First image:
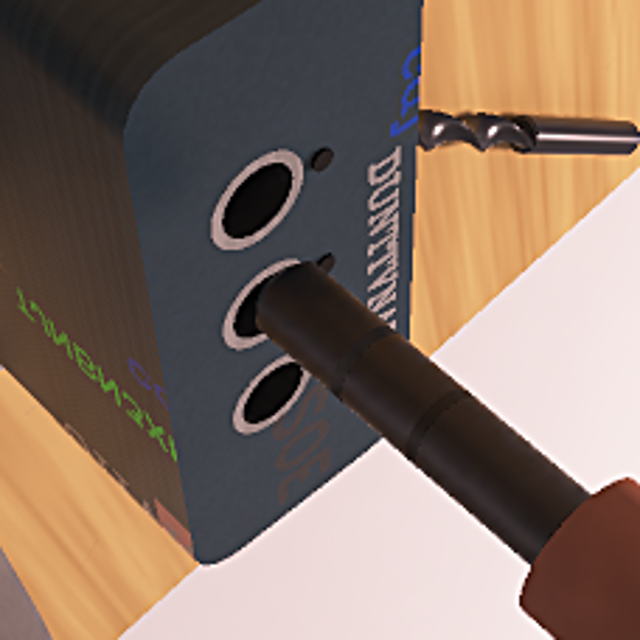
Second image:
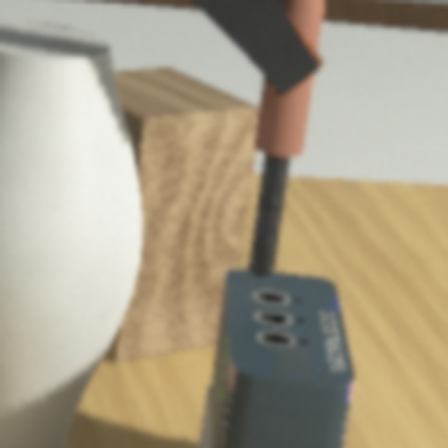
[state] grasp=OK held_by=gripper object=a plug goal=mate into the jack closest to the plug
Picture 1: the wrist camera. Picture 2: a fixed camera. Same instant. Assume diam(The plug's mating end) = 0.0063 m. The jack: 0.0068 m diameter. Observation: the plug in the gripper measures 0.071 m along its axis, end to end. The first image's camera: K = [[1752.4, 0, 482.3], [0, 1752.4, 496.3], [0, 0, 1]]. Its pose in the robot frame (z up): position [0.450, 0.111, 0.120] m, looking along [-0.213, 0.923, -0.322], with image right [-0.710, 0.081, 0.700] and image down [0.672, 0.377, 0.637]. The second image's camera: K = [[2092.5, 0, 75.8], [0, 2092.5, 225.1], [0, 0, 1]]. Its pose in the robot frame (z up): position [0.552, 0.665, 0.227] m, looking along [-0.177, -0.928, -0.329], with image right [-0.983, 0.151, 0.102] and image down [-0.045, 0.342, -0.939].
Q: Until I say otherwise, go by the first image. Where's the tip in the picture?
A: (280, 290)

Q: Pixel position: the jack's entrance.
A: (257, 200)

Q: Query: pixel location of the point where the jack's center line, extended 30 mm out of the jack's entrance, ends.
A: (546, 456)

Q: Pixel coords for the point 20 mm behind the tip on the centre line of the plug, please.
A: (473, 455)

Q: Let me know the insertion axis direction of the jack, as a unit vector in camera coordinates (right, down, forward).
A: [-0.70, -0.64, 0.32]

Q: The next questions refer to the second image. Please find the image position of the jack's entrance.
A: (271, 298)

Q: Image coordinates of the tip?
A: (260, 274)

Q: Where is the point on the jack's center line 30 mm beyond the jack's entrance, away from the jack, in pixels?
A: (288, 177)

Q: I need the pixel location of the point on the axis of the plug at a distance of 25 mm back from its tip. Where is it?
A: (275, 171)

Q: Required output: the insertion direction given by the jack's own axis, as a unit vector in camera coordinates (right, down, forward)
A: [-0.10, 0.94, 0.33]

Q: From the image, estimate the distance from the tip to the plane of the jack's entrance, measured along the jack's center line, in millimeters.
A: 6.3

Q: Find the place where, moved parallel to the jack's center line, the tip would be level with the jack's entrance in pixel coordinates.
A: (257, 299)

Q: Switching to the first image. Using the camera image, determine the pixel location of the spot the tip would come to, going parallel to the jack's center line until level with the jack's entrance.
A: (223, 239)

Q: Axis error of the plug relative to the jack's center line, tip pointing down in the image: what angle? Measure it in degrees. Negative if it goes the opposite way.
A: 1

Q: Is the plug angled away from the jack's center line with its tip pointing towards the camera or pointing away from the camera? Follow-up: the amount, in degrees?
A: 2° away

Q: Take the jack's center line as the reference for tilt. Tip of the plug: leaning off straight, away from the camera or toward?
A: Away

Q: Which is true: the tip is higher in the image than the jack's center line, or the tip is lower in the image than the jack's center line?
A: lower
